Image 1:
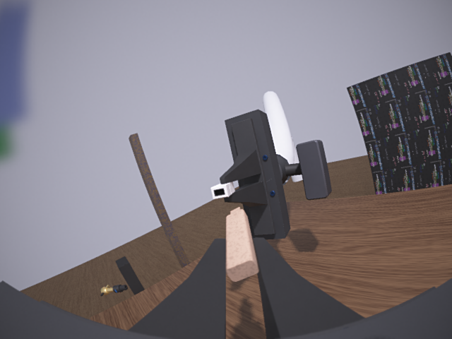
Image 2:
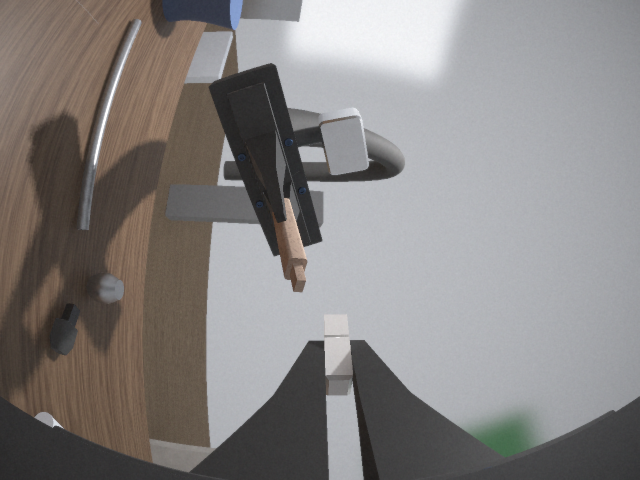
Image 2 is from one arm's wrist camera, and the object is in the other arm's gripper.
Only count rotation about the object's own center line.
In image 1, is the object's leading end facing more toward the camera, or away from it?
away

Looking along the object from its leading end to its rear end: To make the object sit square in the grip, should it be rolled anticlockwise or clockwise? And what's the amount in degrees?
anticlockwise, 28°

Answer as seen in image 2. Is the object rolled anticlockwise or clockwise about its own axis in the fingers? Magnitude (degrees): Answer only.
clockwise, 28°

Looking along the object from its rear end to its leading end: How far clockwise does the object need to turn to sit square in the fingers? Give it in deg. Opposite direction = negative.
28

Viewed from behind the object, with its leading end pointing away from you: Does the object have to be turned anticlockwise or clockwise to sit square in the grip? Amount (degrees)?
clockwise, 28°
